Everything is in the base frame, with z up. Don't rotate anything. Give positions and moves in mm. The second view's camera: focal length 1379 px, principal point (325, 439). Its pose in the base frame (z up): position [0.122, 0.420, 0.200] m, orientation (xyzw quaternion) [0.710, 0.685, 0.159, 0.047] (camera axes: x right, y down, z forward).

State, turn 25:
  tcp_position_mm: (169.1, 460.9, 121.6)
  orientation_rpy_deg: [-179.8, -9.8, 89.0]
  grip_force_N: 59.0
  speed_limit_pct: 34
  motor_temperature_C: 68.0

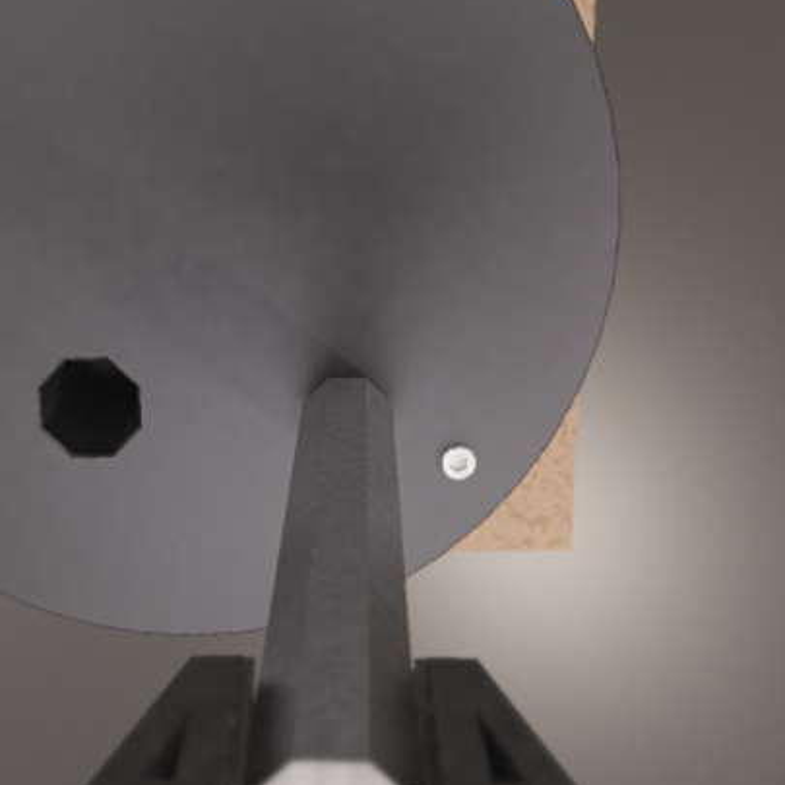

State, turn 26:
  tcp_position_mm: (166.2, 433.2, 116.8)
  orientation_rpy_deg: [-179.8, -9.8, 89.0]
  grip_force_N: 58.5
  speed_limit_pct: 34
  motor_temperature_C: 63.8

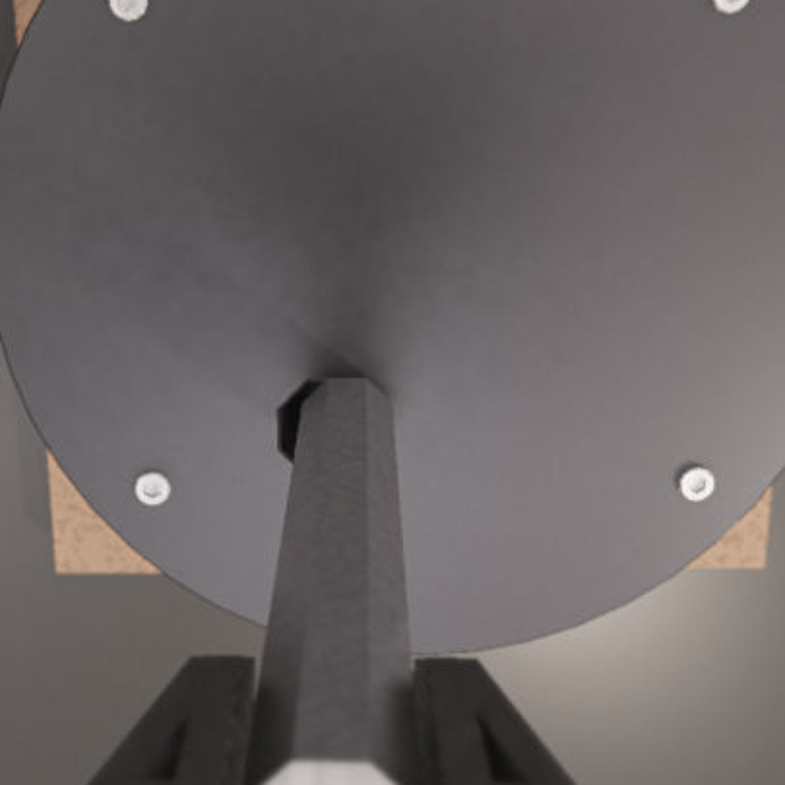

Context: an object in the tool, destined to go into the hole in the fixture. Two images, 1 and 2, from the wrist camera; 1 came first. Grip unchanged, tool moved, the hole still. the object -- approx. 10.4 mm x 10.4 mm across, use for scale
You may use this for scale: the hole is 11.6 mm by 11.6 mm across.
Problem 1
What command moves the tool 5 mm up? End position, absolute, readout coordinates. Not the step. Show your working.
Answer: Now at (166.2, 433.2, 116.8)
Move by (0.0, 0.0, 5.0)
x: 166.2 + 0.0 = 166.2
y: 433.2 + 0.0 = 433.2
z: 116.8 + 5.0 = 121.8
=> (166.2, 433.2, 121.8)
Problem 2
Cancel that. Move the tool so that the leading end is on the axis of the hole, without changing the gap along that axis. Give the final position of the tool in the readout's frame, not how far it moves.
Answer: (167.7, 431.1, 116.4)
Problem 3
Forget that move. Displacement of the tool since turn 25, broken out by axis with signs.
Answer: (-2.9, -27.7, -4.8)
